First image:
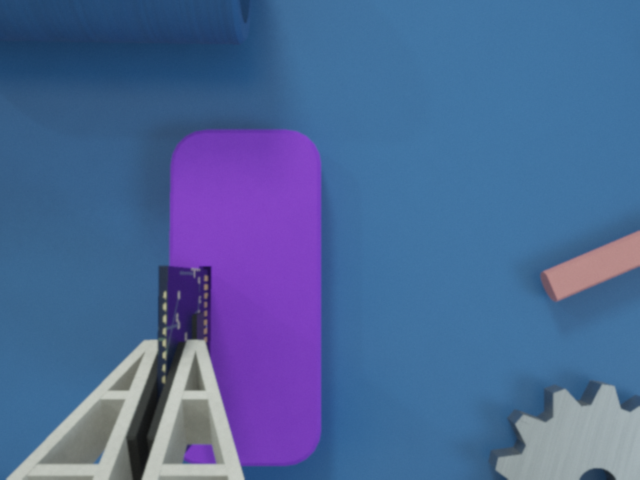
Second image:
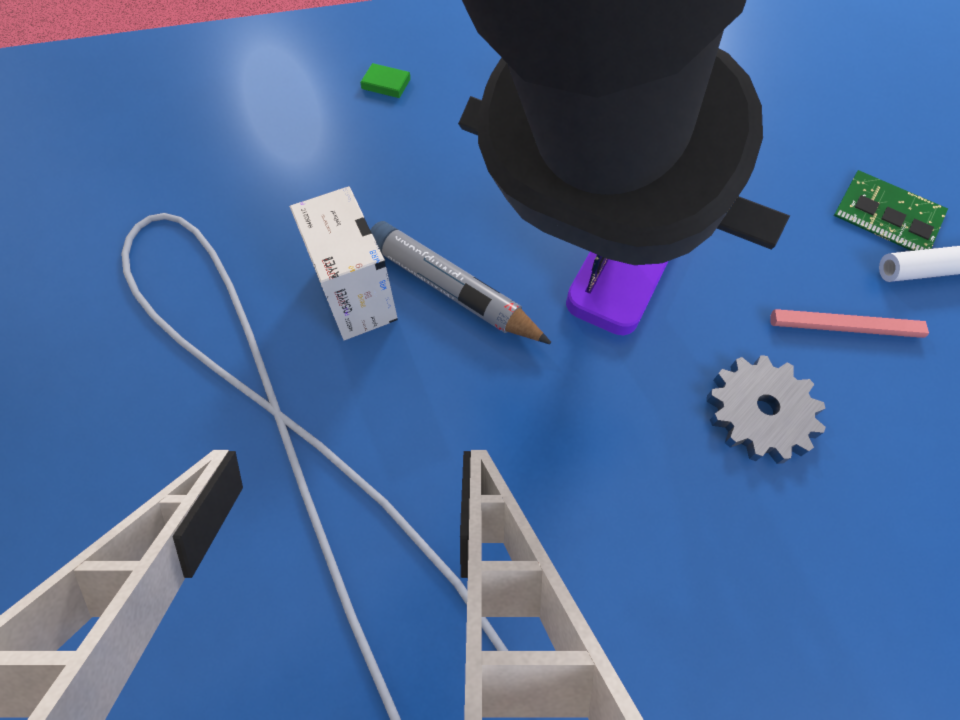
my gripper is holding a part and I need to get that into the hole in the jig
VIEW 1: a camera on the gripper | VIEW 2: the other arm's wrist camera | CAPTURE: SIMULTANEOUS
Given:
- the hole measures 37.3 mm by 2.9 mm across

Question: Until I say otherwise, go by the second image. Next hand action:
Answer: It's lined up and straight, so guide it straight in.
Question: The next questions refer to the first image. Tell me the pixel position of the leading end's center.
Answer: [203, 347]
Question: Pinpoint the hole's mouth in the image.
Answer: [204, 345]
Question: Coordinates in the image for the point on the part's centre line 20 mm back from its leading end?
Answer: [186, 357]
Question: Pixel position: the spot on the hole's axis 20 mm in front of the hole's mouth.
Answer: [187, 355]
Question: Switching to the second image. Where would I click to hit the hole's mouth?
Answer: [602, 264]
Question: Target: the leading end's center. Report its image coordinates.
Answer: [603, 262]
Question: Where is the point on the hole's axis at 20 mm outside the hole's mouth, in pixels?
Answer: [611, 237]
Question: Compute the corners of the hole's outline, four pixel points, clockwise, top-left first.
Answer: [614, 235], [620, 238], [590, 293], [584, 291]
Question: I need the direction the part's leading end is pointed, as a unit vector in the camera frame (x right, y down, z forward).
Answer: [0.00, 0.46, 0.89]
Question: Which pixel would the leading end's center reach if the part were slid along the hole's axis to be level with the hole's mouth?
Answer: [602, 264]
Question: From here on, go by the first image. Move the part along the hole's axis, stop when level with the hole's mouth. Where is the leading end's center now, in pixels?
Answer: [204, 347]
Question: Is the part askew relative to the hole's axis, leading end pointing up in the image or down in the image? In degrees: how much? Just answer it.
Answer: 0°
